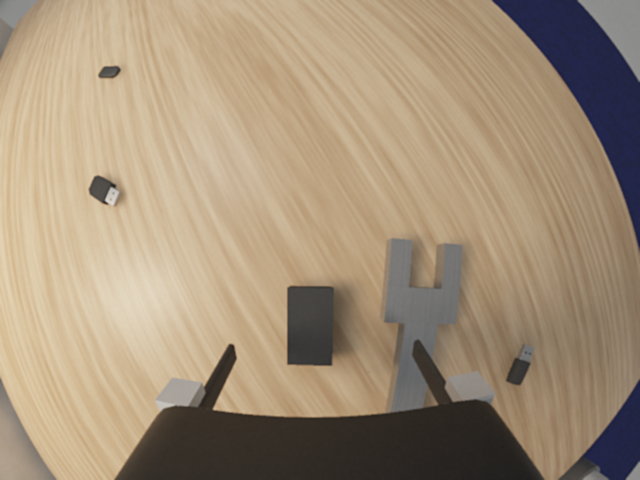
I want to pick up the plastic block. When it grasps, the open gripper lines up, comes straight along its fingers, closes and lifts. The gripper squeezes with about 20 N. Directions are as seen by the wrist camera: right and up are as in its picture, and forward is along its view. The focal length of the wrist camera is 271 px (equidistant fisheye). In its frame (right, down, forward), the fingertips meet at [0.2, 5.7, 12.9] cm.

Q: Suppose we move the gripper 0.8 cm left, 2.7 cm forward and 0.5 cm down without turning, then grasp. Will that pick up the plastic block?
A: Yes.

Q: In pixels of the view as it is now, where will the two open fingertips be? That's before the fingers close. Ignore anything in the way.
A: [237, 341] and [385, 340]

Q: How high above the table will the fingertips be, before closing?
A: 0.6 cm
